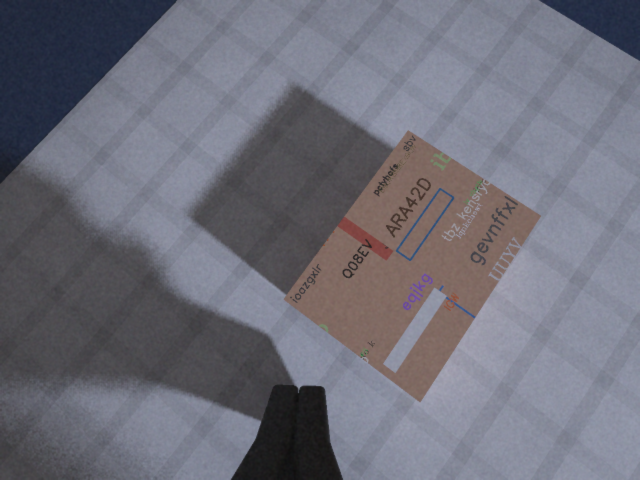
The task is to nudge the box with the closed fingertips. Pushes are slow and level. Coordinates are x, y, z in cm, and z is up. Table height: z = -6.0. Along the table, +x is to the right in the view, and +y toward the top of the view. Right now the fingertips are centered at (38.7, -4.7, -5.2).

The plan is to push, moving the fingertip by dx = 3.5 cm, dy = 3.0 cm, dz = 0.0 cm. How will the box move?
It slides, and turns counterclockwise by about 15° (seen from above).
